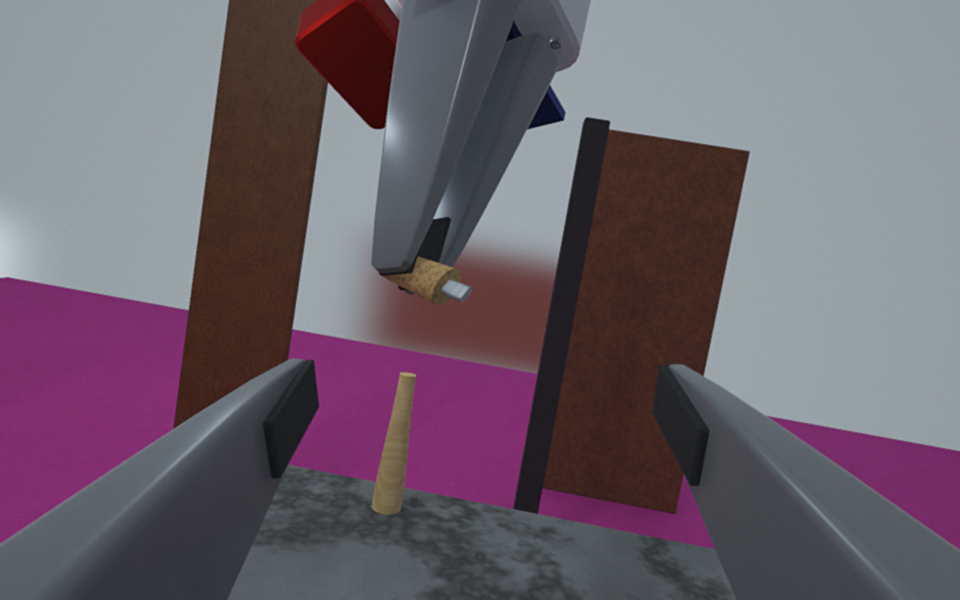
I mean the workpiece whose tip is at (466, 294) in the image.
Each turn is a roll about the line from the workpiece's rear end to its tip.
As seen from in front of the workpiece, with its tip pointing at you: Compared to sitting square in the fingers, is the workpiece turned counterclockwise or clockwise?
clockwise
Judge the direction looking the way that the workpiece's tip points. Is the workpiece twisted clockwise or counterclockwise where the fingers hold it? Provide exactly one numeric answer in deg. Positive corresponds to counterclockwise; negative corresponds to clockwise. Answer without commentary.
11
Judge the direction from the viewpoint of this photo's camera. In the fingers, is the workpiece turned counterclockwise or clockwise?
clockwise
